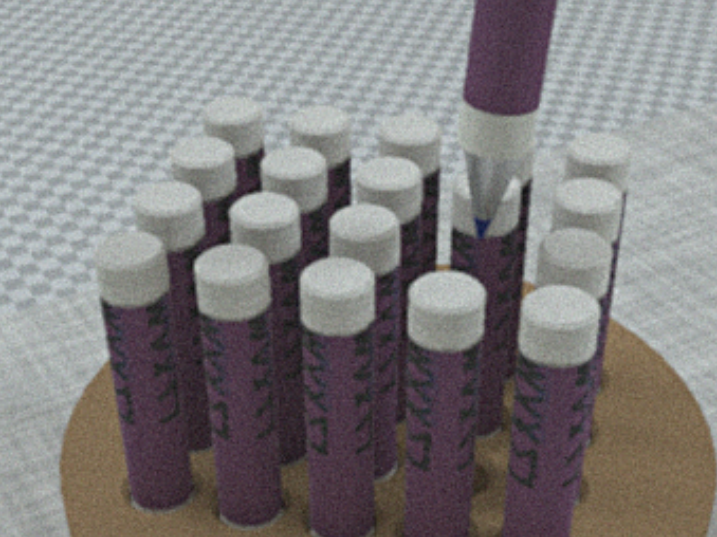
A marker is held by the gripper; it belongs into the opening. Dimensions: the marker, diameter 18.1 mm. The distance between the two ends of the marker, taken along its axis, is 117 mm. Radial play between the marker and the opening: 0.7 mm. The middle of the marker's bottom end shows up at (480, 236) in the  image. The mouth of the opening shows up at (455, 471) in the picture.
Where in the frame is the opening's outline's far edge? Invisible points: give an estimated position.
(456, 450)
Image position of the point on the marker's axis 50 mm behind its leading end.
(509, 42)
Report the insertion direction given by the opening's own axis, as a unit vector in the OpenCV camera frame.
[0.02, 0.76, 0.65]
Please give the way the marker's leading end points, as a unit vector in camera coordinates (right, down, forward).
[-0.06, 0.77, 0.63]
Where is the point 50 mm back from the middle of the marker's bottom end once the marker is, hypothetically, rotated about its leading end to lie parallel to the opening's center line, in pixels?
(492, 43)
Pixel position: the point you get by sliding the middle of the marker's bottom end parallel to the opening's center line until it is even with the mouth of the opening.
(465, 477)
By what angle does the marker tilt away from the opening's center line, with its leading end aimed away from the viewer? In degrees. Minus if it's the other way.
-1
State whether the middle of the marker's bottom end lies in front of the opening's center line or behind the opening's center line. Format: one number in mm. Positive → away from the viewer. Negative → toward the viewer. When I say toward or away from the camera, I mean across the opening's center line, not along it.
-2.5
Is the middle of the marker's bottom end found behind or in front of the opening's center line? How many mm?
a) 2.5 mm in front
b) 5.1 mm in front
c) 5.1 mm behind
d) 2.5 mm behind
a
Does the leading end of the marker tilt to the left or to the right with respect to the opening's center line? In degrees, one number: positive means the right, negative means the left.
-5
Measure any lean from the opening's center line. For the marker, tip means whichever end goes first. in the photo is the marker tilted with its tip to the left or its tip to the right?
left
